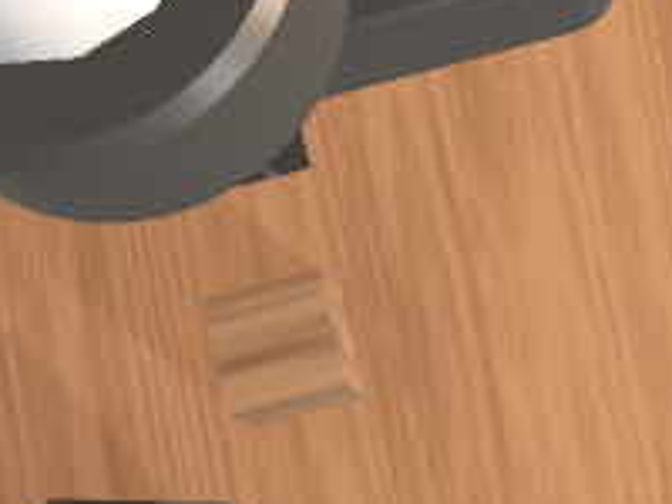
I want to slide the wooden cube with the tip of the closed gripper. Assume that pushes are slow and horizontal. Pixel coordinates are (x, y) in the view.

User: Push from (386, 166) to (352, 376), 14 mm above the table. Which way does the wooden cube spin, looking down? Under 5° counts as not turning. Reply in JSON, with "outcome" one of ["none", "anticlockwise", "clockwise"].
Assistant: {"outcome": "clockwise"}
